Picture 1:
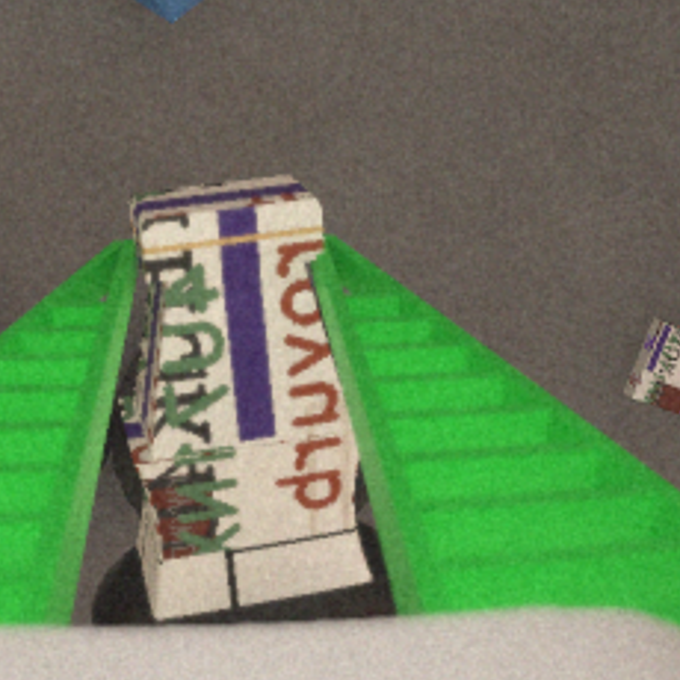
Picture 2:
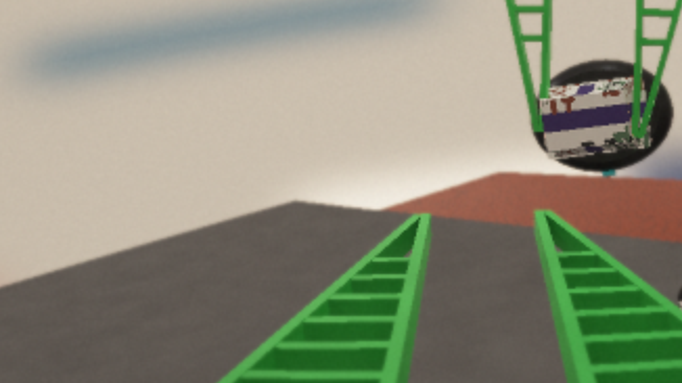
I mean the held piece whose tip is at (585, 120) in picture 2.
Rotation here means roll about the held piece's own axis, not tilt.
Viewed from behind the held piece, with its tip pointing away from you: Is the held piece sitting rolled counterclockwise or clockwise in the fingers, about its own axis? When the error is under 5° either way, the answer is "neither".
clockwise

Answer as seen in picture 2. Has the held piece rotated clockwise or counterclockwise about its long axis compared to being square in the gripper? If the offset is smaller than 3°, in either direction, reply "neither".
counterclockwise

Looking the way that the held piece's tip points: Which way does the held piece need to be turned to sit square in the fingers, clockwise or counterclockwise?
counterclockwise
